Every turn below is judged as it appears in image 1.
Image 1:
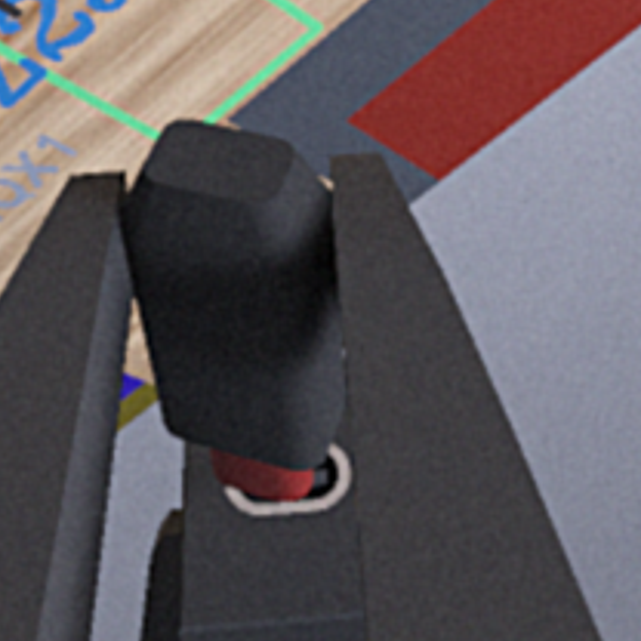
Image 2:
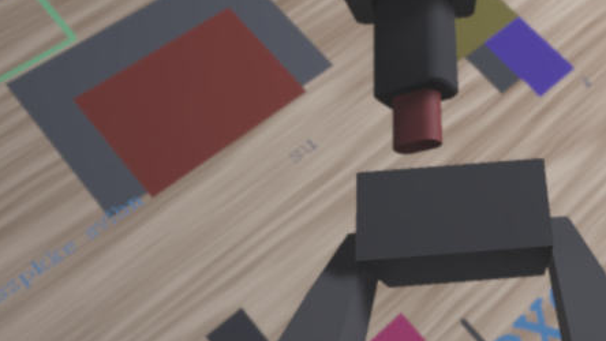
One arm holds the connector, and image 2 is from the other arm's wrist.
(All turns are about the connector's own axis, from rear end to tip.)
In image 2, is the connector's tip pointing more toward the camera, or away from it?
toward
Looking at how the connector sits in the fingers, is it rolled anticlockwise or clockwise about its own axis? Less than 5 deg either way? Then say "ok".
clockwise
